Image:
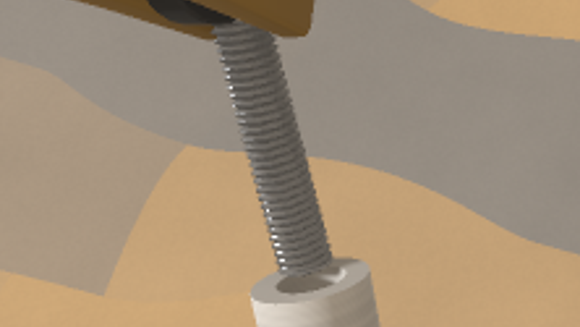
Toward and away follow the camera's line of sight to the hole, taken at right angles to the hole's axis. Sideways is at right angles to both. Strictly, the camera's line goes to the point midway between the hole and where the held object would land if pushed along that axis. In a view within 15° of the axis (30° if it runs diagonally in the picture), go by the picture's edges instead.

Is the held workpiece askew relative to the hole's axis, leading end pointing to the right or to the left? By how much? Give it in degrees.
Right, 3°
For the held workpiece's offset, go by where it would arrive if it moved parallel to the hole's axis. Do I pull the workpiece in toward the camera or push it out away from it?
Pull it in toward the camera, 3.3 mm.
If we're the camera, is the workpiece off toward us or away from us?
away from us
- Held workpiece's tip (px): (306, 266)
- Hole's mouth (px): (311, 279)
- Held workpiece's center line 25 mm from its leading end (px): (244, 35)
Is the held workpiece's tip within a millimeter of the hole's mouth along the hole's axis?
Yes
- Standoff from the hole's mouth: 0.3 mm
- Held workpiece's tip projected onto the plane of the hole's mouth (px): (307, 268)
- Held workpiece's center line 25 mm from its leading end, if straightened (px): (259, 32)
